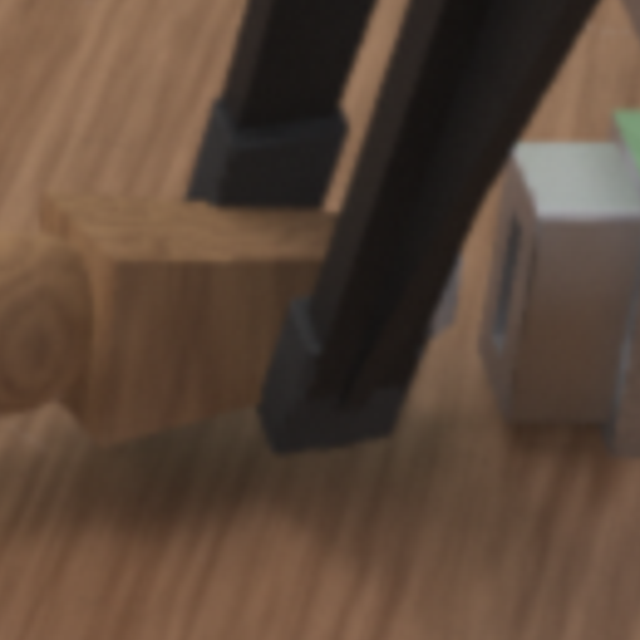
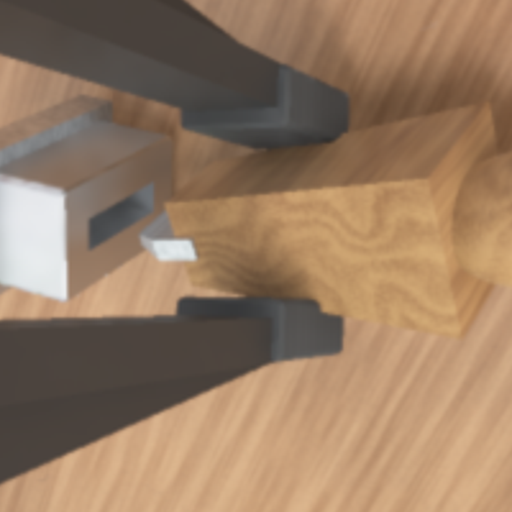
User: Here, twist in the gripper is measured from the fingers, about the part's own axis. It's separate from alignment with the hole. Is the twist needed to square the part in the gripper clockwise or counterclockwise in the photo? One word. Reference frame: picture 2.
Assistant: clockwise
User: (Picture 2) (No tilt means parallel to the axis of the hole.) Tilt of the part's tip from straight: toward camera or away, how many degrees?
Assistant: Away, 10°
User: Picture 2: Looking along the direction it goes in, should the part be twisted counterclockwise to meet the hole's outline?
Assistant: No.
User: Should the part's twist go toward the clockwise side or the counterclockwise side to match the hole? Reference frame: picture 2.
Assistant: clockwise
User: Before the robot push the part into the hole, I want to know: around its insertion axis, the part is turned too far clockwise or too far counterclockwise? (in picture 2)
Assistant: Too far counterclockwise
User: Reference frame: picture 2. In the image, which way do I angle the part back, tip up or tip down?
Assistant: Tip up
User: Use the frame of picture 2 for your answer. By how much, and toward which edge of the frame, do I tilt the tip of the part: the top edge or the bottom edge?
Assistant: 12° toward the top edge
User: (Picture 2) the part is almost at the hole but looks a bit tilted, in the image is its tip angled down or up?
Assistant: its tip is angled down.
